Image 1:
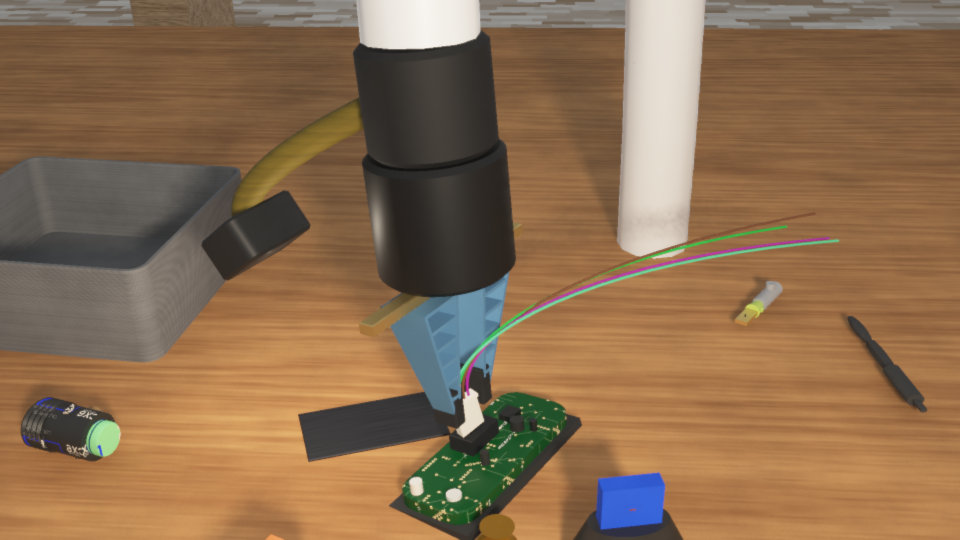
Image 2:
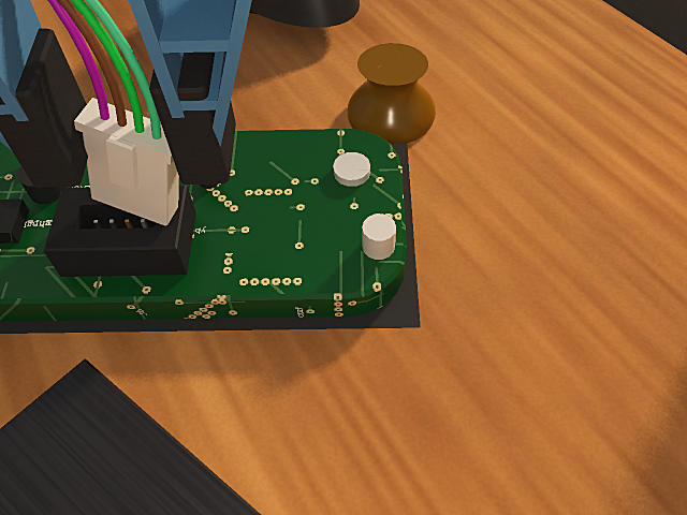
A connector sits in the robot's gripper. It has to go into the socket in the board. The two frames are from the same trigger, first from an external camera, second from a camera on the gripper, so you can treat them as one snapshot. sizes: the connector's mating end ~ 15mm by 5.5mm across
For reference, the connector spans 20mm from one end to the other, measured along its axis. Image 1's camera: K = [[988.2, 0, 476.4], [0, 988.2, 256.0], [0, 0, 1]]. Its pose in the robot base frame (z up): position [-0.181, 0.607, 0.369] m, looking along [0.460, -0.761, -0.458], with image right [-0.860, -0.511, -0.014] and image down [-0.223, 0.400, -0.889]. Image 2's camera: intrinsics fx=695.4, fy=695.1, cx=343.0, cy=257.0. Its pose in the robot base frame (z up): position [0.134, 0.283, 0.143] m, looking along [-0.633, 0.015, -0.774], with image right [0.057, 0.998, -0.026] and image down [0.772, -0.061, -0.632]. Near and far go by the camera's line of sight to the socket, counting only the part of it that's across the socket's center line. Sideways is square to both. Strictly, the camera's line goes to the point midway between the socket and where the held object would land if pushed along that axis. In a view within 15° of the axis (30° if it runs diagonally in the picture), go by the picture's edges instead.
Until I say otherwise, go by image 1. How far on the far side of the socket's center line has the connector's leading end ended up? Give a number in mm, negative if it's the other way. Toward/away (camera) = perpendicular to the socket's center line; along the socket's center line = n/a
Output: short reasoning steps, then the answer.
Image 1: leading end at (470, 427), socket at (473, 426)
Image 2: leading end at (135, 202), socket at (116, 216)
Let g be the gap along the axis, d the offset away from image 1's camera, and s the offset to the right in image 1
s ≈ -1.4 mm
In image 1 it looks -0.2 mm out along the axis: 0.83 g + 0.56 d = -0.2
In image 2 it looks 4.1 mm across the axis (right is positive): -0.99 d - 0.15 s = 4.1
Solving: g = 2.4 mm, d = -3.9 mm
=> -3.9
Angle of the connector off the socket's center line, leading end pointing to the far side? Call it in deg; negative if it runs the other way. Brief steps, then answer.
If it were straight, the connector would be seen about 56° from end-on
It's seen about 46° from end-on
Its rear end leans 56 - 46 = 10° to the near side, so its leading end points to the far side
=> 10
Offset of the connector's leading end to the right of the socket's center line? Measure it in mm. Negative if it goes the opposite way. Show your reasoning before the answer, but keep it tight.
Leading end at (470, 427), socket at (473, 426)
Gap along the axis ≈ 2.4 mm
Pushed straight in, it lands at (471, 430)
Its miss has a component of 2.7 px left
Scale that way ≈ 1.88 px/mm
Offset = 2.7 / 1.88 = 1.4 mm
=> -1.4
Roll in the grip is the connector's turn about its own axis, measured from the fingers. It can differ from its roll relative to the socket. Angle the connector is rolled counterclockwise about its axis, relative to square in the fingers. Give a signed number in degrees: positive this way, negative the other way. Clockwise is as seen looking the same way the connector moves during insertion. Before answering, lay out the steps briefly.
Across its leading end, its midline runs from (460, 435) to (481, 418)
Square in the fingers, that would run from (463, 437) to (478, 417)
So it's rolled about 17° clockwise
=> -17
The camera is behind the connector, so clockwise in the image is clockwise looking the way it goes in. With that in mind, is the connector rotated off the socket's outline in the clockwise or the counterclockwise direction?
It's rotated off in the clockwise direction.
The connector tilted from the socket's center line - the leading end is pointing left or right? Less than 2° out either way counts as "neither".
right
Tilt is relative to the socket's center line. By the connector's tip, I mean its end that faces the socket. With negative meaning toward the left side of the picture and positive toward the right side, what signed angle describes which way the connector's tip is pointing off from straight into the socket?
+8°
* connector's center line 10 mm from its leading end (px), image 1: (466, 413)
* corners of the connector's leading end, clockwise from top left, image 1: (457, 433), (478, 416), (484, 421), (463, 438)
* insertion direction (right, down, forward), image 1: [0.09, 0.91, 0.41]
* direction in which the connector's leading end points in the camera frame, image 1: [0.22, 0.79, 0.57]
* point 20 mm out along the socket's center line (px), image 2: (80, 142)
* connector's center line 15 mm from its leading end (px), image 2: (132, 148)
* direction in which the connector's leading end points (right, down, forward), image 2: [-0.21, 0.55, 0.81]
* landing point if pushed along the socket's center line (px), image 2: (138, 210)
